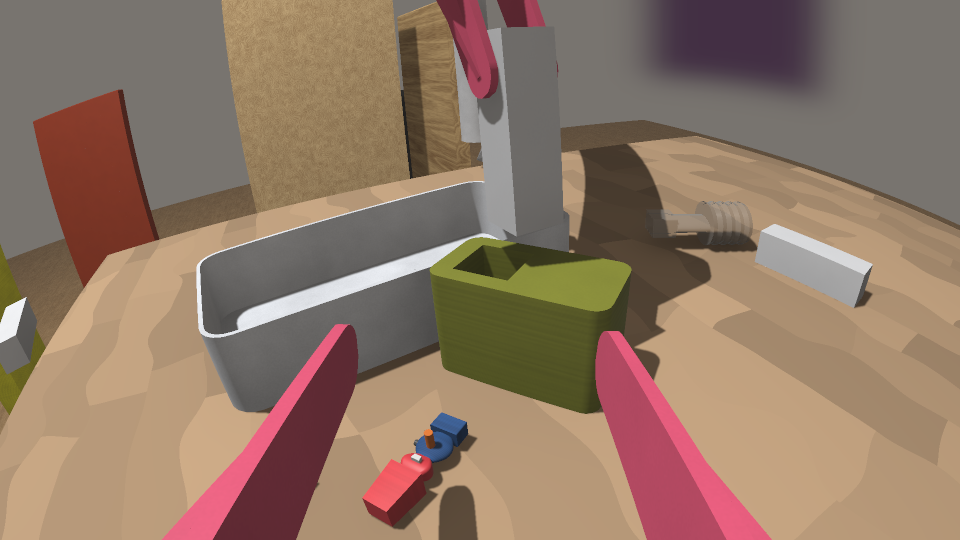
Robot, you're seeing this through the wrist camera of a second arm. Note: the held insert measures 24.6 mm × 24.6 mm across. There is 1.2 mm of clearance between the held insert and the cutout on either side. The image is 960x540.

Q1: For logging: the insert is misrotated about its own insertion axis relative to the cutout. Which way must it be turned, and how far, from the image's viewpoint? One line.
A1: counterclockwise 32 degrees
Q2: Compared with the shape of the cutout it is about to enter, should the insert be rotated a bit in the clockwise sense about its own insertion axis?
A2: No
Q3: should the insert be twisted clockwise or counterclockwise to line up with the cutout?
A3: counterclockwise
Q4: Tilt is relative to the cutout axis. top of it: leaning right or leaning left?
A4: left
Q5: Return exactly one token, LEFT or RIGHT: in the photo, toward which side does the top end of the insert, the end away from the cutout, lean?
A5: LEFT
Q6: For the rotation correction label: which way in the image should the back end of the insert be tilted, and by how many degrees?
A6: Right, 2°
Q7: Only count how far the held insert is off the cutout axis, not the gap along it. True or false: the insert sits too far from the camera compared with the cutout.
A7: True
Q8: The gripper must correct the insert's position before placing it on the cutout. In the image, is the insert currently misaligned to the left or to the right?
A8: To the right
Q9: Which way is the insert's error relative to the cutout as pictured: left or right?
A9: Right
